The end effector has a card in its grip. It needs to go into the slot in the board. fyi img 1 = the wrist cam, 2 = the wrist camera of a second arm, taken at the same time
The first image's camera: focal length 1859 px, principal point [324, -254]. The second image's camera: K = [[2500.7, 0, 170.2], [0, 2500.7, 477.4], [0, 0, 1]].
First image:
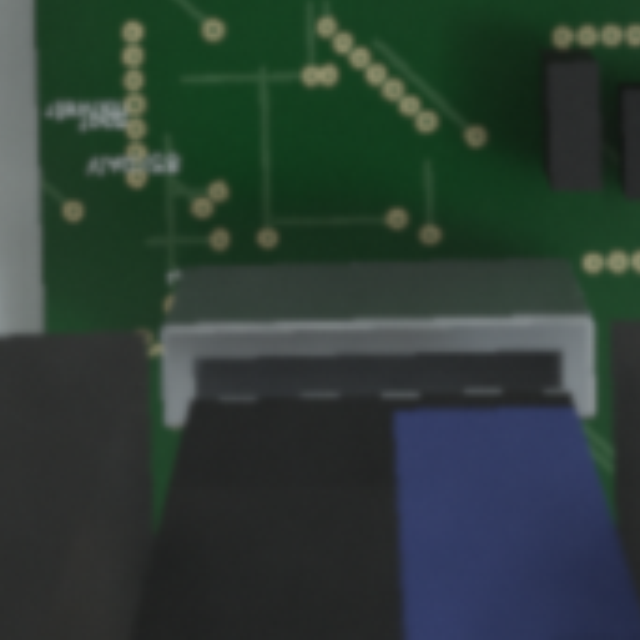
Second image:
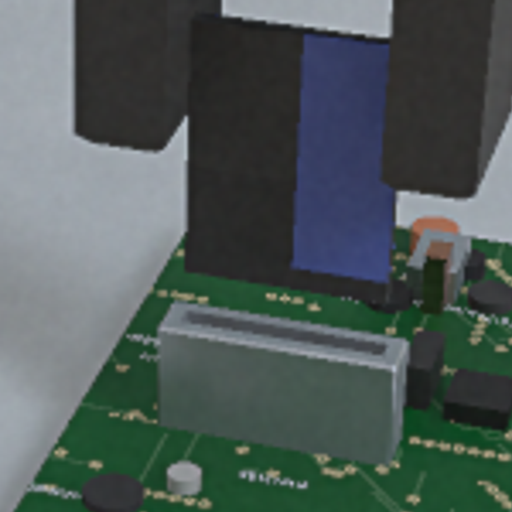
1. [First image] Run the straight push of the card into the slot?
Yes. It's lined up and straight, so slide it straight in.
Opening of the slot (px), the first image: [378, 373]
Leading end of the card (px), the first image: [380, 410]
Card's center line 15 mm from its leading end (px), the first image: [383, 510]
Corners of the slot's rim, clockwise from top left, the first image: [193, 357], [562, 349], [563, 389], [194, 398]
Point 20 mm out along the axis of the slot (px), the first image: [381, 498]
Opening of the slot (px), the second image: [283, 332]
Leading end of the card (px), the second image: [286, 284]
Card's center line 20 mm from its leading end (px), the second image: [293, 129]
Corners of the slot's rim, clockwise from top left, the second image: [186, 310], [388, 344], [383, 355], [179, 321]
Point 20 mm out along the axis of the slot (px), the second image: [290, 180]
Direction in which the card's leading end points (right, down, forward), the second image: [-0.02, 0.82, 0.57]
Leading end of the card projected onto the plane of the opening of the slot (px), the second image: [284, 333]
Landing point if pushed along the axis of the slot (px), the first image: [379, 374]
